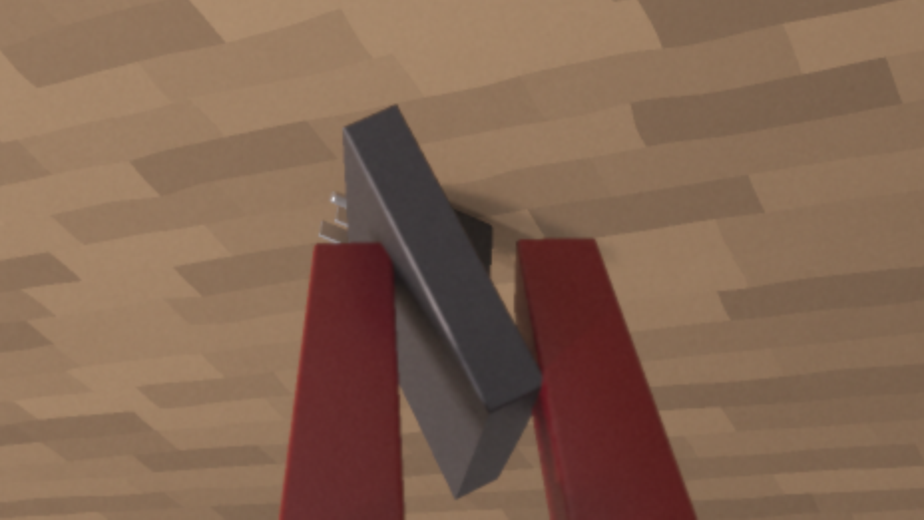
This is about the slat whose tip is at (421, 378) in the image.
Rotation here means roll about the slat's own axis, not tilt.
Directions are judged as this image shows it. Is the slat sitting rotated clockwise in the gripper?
No
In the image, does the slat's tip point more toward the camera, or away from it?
Away
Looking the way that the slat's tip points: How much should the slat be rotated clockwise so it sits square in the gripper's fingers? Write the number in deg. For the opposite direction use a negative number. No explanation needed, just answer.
24
